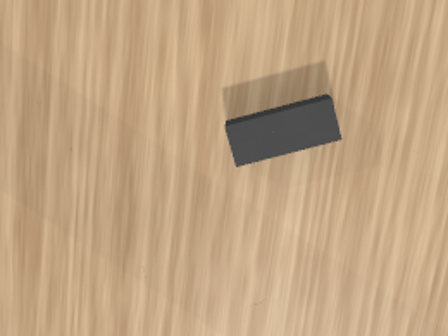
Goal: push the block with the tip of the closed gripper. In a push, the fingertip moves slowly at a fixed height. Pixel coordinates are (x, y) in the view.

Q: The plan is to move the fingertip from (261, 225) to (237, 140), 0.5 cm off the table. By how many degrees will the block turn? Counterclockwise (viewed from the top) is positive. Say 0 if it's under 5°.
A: -26

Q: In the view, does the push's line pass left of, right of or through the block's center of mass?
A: Left of it

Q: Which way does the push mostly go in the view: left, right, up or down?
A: up
